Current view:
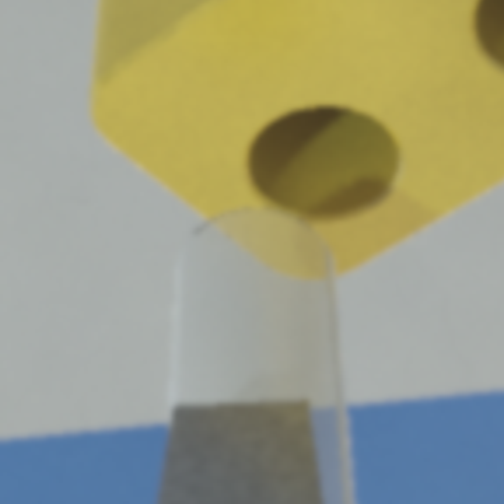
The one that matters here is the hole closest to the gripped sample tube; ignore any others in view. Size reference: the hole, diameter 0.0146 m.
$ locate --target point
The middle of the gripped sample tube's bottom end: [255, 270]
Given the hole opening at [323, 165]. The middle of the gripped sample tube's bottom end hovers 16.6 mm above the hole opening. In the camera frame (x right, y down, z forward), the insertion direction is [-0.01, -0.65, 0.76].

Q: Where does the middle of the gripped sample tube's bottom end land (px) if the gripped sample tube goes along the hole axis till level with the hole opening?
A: [254, 141]
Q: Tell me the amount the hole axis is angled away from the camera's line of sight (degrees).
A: 44 degrees
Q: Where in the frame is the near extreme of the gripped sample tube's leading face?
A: [252, 208]
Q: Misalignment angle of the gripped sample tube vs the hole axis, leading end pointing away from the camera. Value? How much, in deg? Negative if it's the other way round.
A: 14
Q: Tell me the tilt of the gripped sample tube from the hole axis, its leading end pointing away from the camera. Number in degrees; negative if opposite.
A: 14
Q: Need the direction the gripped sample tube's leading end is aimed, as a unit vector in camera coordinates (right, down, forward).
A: [-0.01, -0.44, 0.90]
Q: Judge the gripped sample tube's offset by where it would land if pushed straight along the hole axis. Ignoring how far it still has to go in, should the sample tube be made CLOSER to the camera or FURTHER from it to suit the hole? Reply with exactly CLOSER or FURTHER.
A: FURTHER
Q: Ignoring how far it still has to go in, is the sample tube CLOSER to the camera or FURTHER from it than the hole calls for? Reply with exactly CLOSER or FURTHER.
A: CLOSER
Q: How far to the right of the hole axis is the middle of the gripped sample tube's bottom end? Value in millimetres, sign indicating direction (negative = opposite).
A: -6.5
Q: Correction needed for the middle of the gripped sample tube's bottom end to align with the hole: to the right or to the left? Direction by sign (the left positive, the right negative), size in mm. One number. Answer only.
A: -6.5
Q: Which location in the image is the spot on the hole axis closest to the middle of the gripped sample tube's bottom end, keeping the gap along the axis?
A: [329, 294]
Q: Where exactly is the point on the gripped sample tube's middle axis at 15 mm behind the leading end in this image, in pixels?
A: [257, 370]
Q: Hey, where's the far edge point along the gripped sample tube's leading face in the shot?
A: [257, 329]
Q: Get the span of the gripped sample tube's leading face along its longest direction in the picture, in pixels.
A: 143 px
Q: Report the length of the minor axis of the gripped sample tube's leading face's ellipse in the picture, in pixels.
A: 120 px
